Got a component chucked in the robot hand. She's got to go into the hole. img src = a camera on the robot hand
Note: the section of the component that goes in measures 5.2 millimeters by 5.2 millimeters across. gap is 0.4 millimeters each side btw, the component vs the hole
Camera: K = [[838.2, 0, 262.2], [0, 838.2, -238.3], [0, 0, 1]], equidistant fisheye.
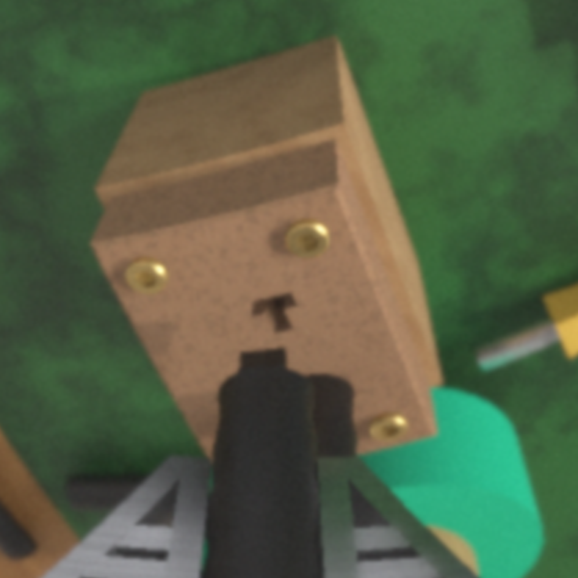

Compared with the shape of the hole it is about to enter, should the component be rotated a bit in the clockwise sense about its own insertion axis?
No
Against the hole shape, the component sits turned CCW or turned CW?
CW
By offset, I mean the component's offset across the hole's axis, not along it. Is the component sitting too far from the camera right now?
Yes
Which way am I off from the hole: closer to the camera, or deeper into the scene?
Deeper into the scene.
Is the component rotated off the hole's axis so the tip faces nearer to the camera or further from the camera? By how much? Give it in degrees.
1° further
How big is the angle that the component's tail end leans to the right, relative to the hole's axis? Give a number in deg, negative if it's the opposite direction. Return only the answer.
+2
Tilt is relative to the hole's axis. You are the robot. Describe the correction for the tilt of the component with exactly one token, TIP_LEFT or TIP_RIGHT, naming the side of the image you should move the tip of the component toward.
TIP_RIGHT
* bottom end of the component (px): (266, 364)
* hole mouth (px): (275, 314)
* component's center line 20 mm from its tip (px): (264, 487)
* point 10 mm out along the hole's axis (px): (272, 365)
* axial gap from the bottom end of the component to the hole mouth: 9 mm
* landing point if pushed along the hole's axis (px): (269, 320)
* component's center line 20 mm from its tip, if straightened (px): (255, 489)
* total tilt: 2°
